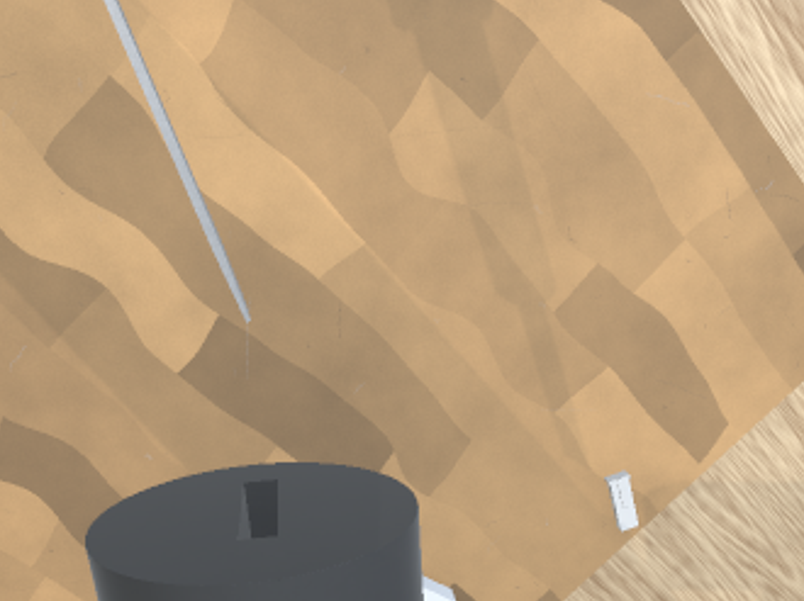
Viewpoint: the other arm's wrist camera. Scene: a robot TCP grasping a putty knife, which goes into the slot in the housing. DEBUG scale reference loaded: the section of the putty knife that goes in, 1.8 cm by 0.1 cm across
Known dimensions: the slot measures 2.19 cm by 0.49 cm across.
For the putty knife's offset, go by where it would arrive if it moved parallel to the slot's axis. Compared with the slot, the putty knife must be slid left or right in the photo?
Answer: Left
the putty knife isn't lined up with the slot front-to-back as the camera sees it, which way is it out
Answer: forward, toward the camera
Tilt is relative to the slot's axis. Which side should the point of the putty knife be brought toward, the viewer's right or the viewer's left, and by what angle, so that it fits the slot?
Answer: The viewer's left, 17°
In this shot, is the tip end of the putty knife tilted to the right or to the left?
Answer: It's tilted to the right.
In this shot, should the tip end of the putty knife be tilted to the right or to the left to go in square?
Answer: It should be tilted to the left.
